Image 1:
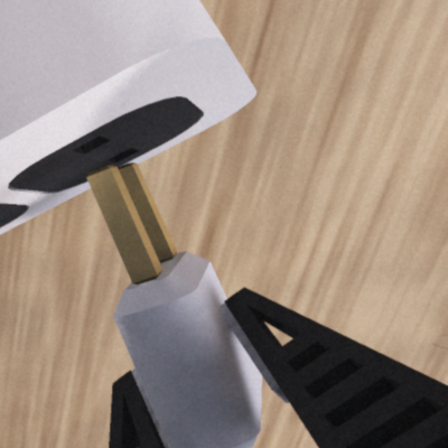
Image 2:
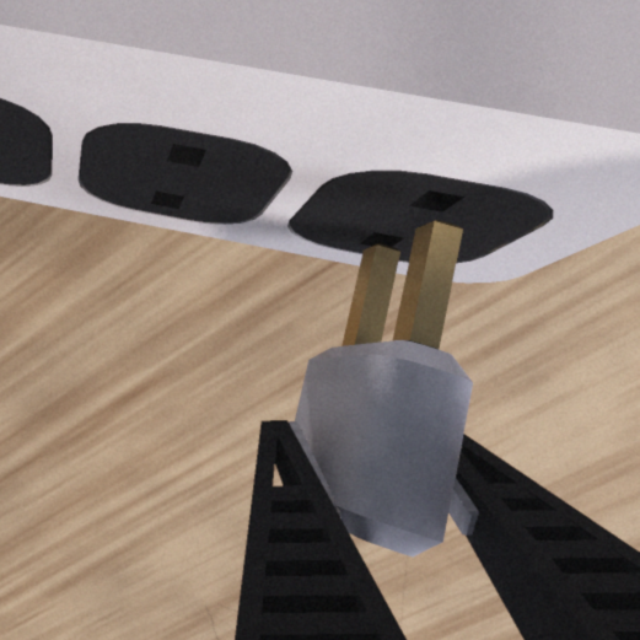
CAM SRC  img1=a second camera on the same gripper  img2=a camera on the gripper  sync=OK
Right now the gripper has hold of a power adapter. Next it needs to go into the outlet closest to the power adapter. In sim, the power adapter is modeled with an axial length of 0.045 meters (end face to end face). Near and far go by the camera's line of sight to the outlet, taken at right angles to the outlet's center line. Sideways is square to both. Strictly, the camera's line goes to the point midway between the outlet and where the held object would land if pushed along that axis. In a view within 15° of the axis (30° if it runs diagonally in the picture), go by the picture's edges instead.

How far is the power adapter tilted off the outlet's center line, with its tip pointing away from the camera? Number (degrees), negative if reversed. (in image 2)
-4

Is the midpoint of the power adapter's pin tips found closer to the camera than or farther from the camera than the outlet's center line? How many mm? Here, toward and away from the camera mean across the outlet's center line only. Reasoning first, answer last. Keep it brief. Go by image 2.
Image 2: tip at [408, 237], outlet at [406, 222]
Image 1: tip at [113, 167], outlet at [108, 150]
Let g be the gap along the axis, d the offset away from image 2's camera, and s the offset to the right in image 2
s ≈ 0.4 mm
In image 2 it looks 2.4 mm out along the axis: 0.94 g + 0.34 d = 2.4
In image 1 it looks -0.7 mm across the axis (right is positive): 0.51 d + 0.86 s = -0.7
Solving: g = 3.3 mm, d = -2.0 mm
=> Closer, 2.0 mm

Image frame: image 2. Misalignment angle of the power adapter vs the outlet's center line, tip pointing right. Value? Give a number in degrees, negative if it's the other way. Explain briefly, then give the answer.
Tip at [408, 237]
30 mm back along its center line: [368, 425]
If it were straight, that would be at [397, 430]
The difference has a component of 29.2 px left
At about 7.42 px/mm, that's 29.2 / 7.42 = 3.9 mm
Its back end leans asin(3.9 / 30) = 7° that way, so its tip points right
=> 7

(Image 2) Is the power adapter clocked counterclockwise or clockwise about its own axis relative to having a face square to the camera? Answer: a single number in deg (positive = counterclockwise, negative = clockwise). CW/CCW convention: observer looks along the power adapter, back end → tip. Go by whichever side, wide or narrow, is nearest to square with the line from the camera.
-19

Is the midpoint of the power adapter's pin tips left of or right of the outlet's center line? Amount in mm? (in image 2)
Right, 0.4 mm

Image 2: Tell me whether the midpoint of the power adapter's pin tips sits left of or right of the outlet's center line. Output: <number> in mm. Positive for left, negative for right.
-0.4
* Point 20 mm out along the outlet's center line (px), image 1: [165, 255]
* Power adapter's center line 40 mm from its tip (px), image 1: [214, 395]
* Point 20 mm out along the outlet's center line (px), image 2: [399, 344]
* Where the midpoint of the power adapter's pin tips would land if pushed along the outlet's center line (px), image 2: [409, 218]
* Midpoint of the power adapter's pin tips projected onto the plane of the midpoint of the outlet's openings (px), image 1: [104, 150]

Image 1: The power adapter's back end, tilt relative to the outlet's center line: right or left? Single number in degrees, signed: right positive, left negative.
-4

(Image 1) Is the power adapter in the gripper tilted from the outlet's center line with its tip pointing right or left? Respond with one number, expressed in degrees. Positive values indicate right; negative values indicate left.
4
